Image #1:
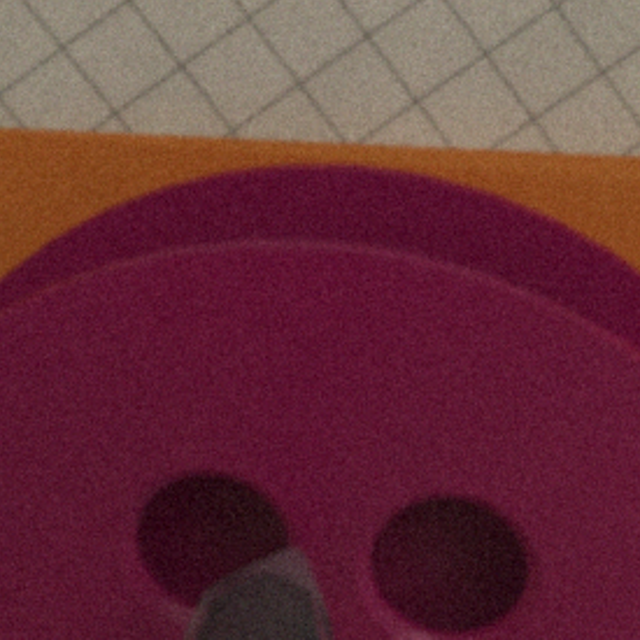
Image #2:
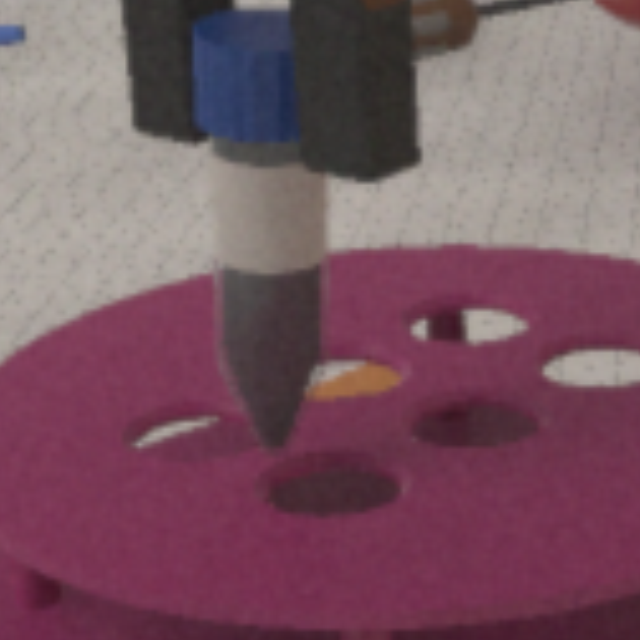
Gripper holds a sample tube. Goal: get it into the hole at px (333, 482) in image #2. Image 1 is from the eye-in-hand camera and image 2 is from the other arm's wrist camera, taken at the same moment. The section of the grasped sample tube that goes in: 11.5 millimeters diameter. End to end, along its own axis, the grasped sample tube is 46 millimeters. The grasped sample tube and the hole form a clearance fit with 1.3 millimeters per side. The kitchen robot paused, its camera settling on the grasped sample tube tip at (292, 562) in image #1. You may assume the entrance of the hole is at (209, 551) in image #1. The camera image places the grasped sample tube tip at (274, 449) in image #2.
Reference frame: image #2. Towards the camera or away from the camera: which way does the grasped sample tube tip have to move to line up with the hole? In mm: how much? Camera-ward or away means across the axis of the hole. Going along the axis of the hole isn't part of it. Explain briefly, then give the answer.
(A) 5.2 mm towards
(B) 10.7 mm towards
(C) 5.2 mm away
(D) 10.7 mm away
Image #2: tip at (274, 449), hole at (333, 482)
Image #1: tip at (292, 562), hole at (209, 551)
Let g be the gap along the axis, d the offset away from image #2's camera, and s the offset to the right in image #2
s ≈ -5.8 mm
In image #2 it looks 3.8 mm out along the axis: 0.91 g + 0.42 d + 0.01 s = 3.8
In image #1 it looks 7.1 mm across the axis (right is positive): 0.91 d - 0.41 s = 7.1
Solving: g = 1.8 mm, d = 5.2 mm
Answer: A
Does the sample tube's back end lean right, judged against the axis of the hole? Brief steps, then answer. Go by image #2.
Tip at (274, 449)
30 mm back along its center line: (269, 180)
If it were straight, that would be at (254, 176)
The difference has a component of 14.8 px right
At about 10.07 px/mm, that's 14.8 / 10.07 = 1.5 mm
Its back end leans asin(1.5 / 30) = 3° that way, so its tip points left
Answer: yes
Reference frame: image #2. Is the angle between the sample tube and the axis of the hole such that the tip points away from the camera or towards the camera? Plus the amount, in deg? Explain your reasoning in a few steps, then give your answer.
If it were straight, the sample tube would be seen about 66° from end-on
It's seen about 63° from end-on
Its back end leans 66 - 63 = 3° towards the camera, so its tip points away from the camera
Answer: 3° away
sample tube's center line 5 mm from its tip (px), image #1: (279, 595)
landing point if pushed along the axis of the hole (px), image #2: (275, 465)
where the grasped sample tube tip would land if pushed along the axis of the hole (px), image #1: (296, 550)
